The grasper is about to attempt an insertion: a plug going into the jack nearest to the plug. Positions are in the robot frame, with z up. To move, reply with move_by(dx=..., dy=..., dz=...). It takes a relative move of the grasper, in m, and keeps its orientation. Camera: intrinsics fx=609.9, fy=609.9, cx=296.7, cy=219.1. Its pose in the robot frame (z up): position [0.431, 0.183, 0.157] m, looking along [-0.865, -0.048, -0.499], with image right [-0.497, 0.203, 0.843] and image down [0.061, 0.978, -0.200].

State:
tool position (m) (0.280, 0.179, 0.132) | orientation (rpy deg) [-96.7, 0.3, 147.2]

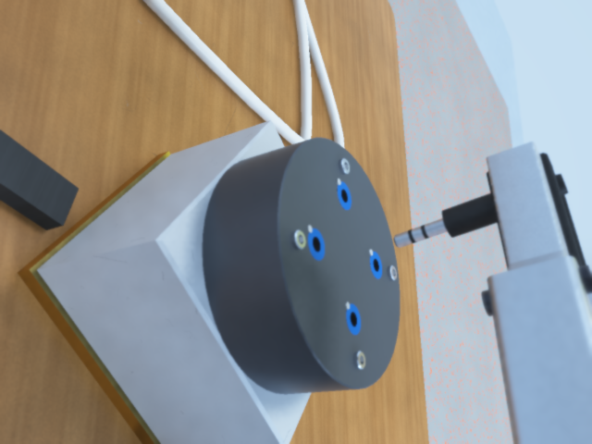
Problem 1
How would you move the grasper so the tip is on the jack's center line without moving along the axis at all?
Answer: move_by(dx=0.003, dy=-0.004, dz=0.000)

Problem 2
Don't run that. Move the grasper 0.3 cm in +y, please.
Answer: move_by(dx=0.000, dy=0.003, dz=0.000)
